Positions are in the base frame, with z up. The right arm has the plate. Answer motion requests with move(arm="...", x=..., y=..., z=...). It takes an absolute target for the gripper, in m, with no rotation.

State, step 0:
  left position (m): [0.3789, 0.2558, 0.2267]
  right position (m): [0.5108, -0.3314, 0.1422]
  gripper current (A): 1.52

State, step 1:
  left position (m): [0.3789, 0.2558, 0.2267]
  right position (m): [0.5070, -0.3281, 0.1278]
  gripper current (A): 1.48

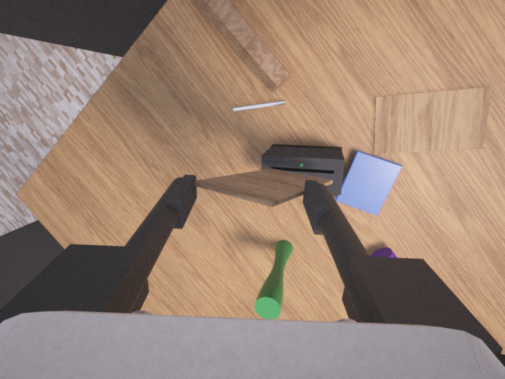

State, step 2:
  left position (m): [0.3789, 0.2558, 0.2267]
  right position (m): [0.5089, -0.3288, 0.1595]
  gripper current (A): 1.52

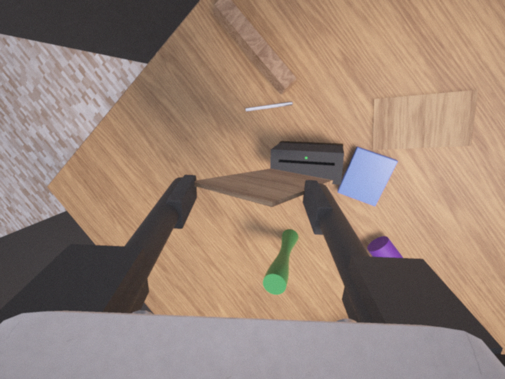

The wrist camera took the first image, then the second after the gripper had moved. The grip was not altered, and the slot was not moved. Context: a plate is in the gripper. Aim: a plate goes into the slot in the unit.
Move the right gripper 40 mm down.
move(arm="right", x=0.5089, y=-0.3288, z=0.1195)
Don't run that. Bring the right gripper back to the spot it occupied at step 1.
move(arm="right", x=0.5070, y=-0.3281, z=0.1278)
